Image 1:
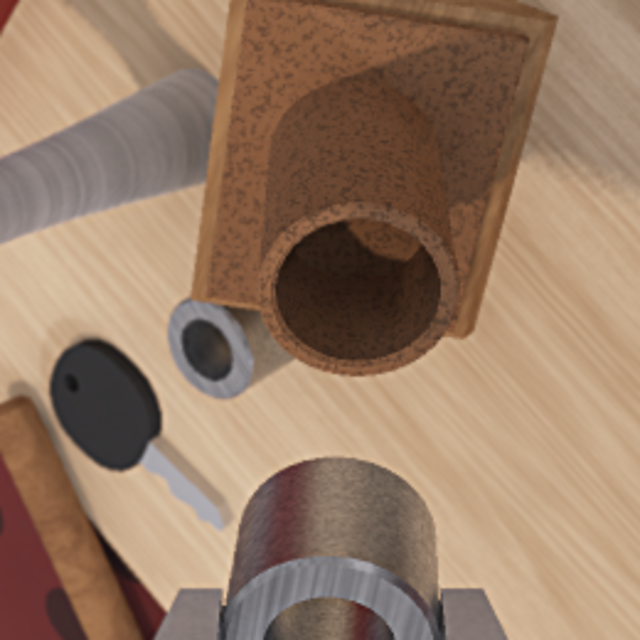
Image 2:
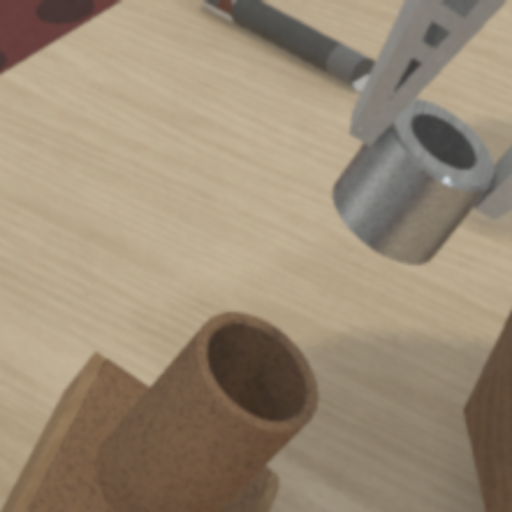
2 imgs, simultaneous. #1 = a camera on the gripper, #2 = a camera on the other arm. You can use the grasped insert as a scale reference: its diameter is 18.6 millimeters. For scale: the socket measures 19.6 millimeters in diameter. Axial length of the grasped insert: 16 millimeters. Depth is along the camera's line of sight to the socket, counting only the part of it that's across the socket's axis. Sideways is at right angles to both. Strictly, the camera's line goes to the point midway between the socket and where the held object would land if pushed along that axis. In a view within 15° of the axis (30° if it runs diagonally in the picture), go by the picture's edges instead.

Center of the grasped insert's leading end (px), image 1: (337, 541)
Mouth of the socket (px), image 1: (358, 294)
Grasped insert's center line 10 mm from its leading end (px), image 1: (332, 608)
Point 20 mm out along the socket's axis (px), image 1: (361, 392)
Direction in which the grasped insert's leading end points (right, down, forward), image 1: [0.04, -0.45, 0.89]
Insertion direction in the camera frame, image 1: [0.00, -0.54, 0.84]
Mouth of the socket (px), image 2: (259, 369)
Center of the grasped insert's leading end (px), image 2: (385, 219)
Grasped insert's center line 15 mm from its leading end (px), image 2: (441, 144)
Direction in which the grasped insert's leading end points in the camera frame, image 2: [-0.46, 0.56, 0.68]
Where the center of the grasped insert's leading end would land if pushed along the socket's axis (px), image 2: (244, 372)
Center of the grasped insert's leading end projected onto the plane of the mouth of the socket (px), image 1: (336, 311)

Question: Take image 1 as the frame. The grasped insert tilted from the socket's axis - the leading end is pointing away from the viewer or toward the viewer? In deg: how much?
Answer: Away, 6 degrees

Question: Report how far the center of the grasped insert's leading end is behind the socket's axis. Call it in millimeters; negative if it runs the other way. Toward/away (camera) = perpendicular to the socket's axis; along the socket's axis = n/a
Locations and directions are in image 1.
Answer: 2

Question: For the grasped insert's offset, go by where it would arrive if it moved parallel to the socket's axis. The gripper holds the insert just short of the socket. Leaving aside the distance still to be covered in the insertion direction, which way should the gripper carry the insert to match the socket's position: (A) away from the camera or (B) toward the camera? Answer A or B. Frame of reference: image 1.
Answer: B

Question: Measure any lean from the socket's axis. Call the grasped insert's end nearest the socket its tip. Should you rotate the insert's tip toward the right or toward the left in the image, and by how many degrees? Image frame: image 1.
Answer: Toward the left, 2°

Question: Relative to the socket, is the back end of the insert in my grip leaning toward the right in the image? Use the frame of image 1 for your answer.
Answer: No

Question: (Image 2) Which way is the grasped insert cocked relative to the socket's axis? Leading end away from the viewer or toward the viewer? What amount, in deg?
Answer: Toward, 5 degrees

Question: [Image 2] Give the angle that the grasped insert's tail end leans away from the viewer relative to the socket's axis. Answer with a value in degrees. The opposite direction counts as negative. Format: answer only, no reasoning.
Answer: 5

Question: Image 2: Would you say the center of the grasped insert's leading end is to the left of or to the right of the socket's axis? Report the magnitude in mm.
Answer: Left, 2 mm

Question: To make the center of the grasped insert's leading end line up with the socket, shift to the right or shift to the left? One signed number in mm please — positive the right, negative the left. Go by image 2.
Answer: 2
